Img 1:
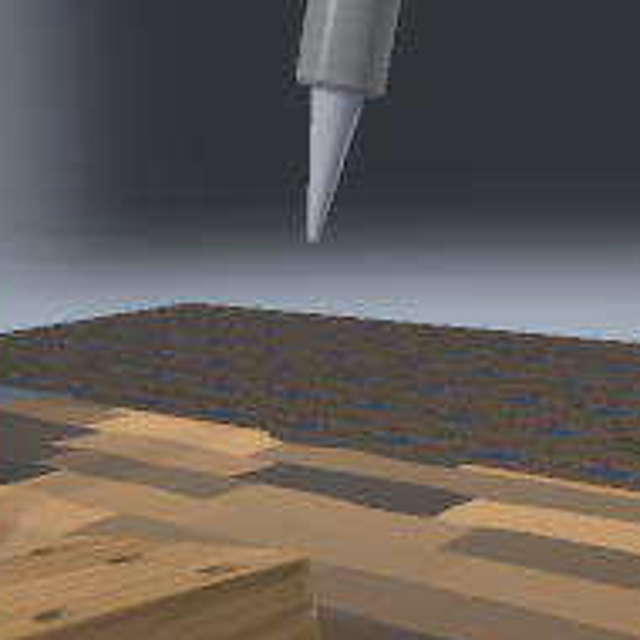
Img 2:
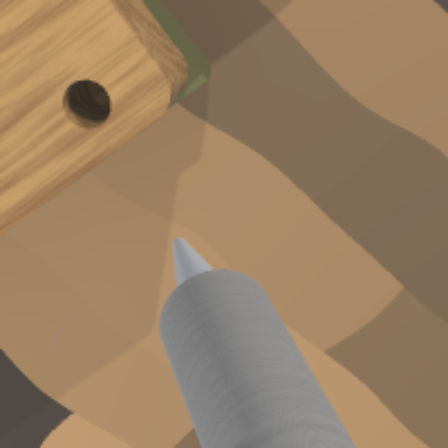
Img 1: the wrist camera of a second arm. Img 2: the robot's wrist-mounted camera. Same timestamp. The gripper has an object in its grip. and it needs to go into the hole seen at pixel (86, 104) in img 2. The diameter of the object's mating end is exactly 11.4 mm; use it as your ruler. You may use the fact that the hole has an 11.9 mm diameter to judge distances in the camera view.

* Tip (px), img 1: (312, 241)
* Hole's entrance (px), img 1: (221, 569)
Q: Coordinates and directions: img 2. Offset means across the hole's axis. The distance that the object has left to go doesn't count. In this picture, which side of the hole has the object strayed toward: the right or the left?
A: It has strayed toward the right.
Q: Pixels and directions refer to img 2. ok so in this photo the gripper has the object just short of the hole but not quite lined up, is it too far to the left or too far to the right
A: too far to the right
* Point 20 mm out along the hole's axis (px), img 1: (209, 485)
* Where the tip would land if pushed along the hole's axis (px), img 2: (214, 163)
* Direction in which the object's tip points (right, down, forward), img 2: [-0.28, -0.45, 0.85]
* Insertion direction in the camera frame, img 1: [0.14, 0.98, 0.17]
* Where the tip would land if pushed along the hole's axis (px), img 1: (356, 560)
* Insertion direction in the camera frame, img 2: [0.02, -0.34, 0.94]
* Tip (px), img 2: (179, 243)
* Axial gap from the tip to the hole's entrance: 71.0 mm
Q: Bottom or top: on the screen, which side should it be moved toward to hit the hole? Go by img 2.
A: top
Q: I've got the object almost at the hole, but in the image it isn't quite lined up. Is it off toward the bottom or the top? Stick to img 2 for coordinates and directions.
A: bottom
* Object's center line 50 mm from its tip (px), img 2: (241, 374)
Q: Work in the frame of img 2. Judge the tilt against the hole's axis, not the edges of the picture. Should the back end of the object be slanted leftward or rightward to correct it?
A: It should be slanted leftward.
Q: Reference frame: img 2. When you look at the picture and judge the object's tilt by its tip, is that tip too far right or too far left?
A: The tip is too far left.
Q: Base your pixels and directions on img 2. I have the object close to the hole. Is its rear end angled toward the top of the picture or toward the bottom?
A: Bottom
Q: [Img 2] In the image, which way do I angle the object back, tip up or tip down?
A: Tip down
